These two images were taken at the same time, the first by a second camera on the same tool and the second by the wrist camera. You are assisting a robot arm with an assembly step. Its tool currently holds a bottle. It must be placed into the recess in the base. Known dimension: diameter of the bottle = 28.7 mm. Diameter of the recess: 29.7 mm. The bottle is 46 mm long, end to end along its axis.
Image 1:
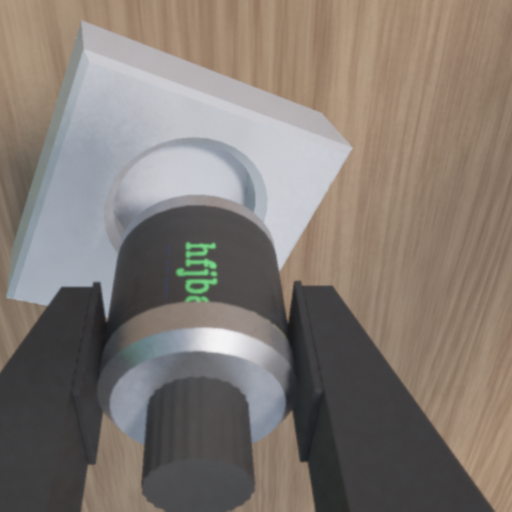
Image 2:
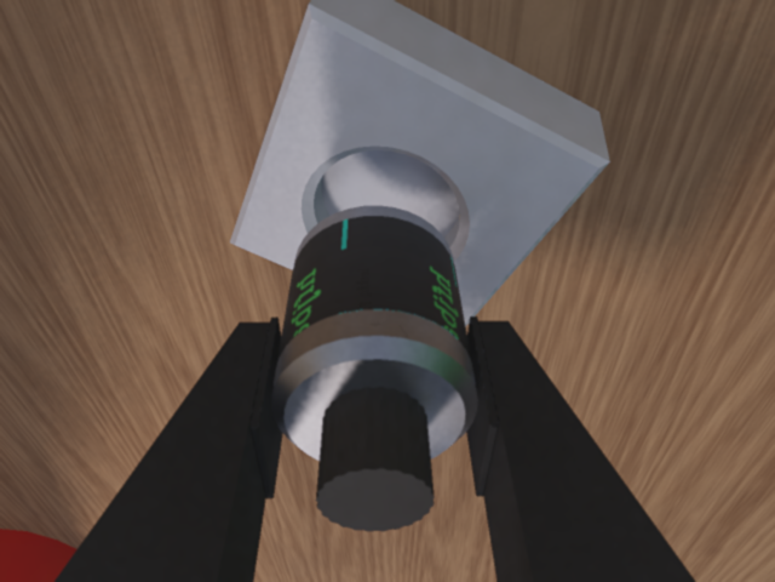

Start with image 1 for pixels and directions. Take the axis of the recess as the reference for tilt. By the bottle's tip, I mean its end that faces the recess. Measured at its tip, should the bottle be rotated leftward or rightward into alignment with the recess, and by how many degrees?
Leftward, 11°
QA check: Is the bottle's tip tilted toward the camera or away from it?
The tip is tilted 2° toward the camera.
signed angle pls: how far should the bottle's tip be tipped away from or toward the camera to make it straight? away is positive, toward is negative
+2°
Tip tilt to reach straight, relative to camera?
2° away from the camera.
